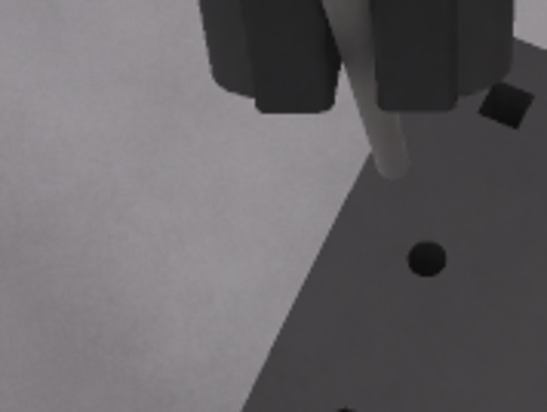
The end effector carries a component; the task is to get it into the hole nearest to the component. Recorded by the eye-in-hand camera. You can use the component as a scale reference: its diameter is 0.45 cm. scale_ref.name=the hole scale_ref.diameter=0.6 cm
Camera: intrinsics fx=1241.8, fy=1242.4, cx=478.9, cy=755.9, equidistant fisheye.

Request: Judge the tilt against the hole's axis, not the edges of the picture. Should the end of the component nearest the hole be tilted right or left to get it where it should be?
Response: left
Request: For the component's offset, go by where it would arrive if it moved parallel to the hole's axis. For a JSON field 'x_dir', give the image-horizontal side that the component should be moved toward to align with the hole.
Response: right
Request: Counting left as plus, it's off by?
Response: 3.0 mm
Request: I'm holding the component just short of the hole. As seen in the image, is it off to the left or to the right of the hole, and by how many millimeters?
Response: To the left, 3.0 mm
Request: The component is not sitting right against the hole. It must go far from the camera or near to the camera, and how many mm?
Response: Near to the camera, by 8.1 mm.
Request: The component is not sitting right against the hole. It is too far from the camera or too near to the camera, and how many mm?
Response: Too far from the camera, by 8.1 mm.
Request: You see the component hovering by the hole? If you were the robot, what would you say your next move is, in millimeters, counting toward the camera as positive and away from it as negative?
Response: +8.1 mm
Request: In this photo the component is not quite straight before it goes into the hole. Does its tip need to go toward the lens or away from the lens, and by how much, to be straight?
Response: Toward the lens, 2°
